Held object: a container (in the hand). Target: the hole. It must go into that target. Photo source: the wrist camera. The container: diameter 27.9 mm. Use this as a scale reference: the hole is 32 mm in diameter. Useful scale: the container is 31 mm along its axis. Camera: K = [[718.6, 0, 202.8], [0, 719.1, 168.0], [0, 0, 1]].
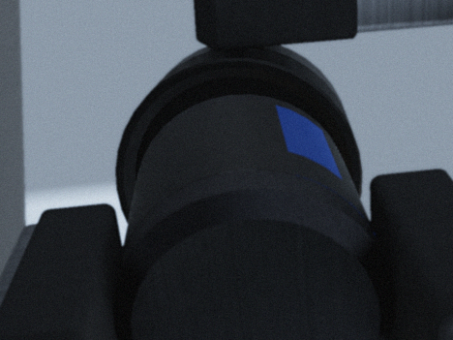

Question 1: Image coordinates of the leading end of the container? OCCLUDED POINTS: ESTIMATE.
(240, 188)

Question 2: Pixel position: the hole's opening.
(236, 182)

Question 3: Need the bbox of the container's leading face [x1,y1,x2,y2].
[152, 104, 328, 263]

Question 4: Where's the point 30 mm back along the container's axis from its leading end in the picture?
(254, 322)

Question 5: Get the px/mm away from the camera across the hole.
6.2

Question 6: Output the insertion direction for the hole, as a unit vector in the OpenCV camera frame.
[0.11, -0.29, 0.95]

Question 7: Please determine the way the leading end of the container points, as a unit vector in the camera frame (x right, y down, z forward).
[0.00, -0.41, 0.91]

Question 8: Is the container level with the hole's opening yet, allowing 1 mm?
no

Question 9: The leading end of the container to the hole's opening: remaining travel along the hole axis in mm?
12.0 mm

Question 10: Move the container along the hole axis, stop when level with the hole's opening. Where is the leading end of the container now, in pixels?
(245, 162)

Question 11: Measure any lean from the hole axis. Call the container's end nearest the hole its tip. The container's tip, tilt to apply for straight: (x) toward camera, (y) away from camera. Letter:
y

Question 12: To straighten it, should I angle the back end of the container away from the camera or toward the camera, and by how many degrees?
Toward the camera, 6 degrees

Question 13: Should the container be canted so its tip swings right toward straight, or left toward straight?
Right

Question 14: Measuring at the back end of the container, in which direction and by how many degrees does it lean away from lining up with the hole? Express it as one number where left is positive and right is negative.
-7°

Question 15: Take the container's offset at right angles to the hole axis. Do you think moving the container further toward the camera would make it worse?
Yes

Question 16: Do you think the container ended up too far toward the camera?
Yes

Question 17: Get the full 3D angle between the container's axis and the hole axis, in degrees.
9 degrees
